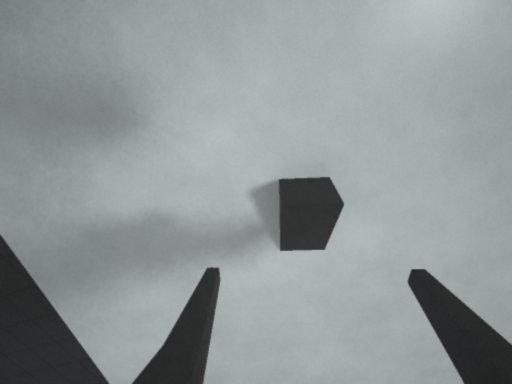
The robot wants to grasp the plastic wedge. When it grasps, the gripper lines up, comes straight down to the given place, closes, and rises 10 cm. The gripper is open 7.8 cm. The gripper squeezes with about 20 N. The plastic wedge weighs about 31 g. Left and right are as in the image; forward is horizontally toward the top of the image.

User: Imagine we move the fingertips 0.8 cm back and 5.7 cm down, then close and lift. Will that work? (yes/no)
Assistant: yes

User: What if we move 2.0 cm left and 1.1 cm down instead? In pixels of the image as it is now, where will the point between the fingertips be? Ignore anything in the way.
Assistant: (264, 255)

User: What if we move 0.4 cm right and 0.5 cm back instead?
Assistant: (322, 283)
